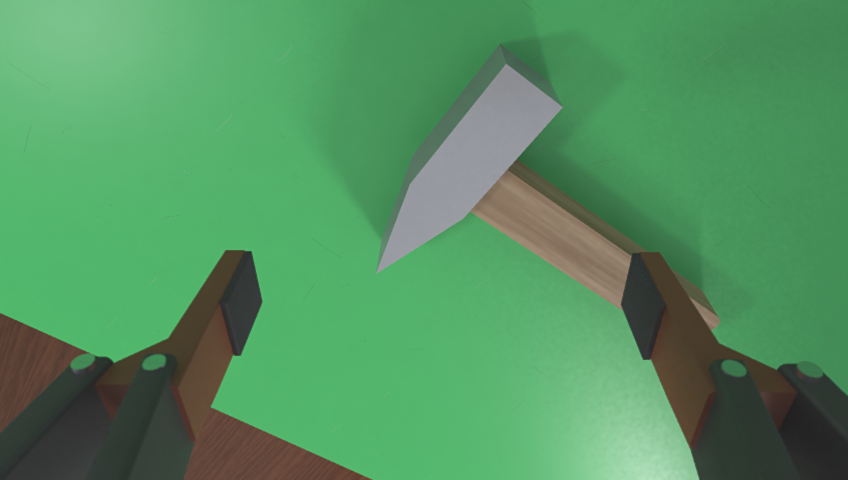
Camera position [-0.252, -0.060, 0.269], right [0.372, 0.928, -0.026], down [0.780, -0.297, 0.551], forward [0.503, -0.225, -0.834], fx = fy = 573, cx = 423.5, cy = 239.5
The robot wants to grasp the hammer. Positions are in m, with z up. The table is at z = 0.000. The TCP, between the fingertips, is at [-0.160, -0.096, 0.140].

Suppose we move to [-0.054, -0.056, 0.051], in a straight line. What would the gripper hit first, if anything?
Nothing

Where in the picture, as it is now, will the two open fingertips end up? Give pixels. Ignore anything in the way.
[487, 305] and [701, 307]

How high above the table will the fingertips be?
0.051 m

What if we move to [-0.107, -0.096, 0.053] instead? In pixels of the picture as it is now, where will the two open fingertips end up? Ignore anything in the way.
[368, 248] and [597, 249]

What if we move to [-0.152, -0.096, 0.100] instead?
[300, 225] and [599, 226]

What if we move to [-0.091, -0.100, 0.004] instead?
[383, 224] and [574, 224]

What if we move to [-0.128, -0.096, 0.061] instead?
[346, 221] and [590, 222]
